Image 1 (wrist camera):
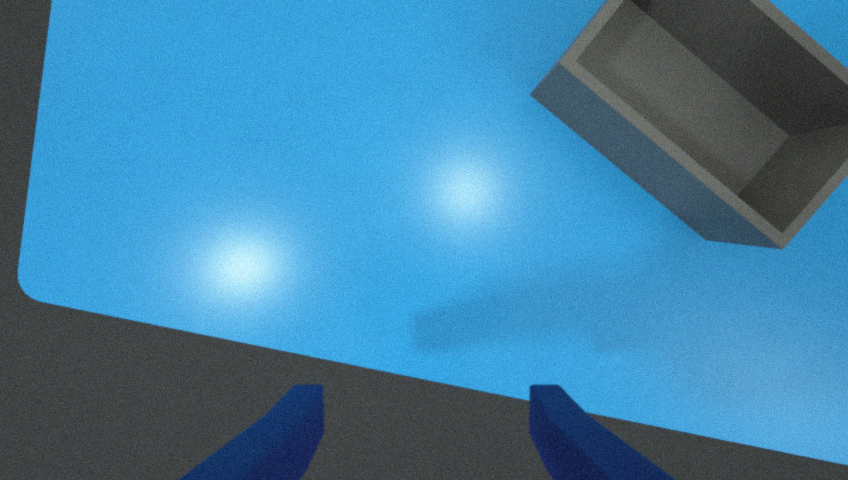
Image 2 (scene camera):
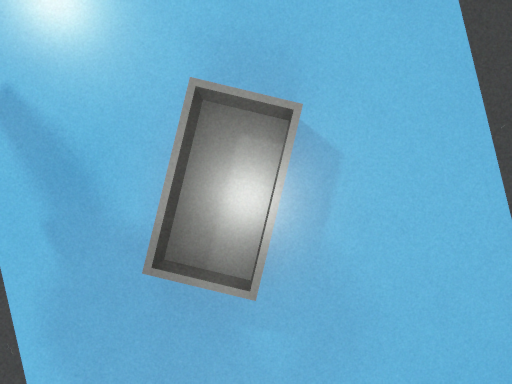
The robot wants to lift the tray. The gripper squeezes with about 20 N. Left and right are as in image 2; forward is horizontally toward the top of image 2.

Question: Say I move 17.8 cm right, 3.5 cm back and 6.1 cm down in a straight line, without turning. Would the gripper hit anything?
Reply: Yes
